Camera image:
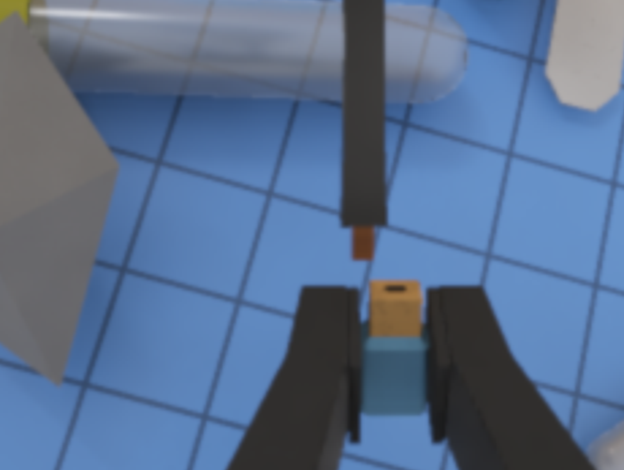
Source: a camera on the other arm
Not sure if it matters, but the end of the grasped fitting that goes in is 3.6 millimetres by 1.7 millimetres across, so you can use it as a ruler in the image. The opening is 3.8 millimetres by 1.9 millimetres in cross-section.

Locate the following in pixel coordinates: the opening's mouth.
(395, 288)

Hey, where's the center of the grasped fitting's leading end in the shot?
(362, 259)

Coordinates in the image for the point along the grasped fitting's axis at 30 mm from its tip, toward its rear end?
(363, 68)

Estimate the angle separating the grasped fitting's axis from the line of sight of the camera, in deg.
72.0°

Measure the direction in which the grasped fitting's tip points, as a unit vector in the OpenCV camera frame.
[0.01, 0.95, 0.30]

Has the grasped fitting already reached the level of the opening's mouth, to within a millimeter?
no

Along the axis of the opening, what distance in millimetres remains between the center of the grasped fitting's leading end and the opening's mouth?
7.3 mm

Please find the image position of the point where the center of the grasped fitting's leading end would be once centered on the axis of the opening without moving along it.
(396, 249)

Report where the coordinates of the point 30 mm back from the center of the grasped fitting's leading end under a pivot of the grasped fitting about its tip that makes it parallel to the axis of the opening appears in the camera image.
(366, 75)

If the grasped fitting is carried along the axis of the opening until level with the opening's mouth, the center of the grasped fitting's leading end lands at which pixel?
(362, 299)

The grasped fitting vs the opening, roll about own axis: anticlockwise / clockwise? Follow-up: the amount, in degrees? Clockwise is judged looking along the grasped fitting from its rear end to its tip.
Unclear from this view: somewhere between 37.0° clockwise and 19.0° anticlockwise. I'd look again from closer, or from another side.

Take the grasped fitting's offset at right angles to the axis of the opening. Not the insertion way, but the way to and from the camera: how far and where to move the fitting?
4.0 mm farther from the camera

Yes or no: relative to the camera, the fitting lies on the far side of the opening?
No

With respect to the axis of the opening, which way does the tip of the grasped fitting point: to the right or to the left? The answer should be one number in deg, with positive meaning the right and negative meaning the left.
1.1

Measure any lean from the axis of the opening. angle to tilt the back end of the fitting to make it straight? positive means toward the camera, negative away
+9.6°

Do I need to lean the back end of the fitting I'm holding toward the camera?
Yes.
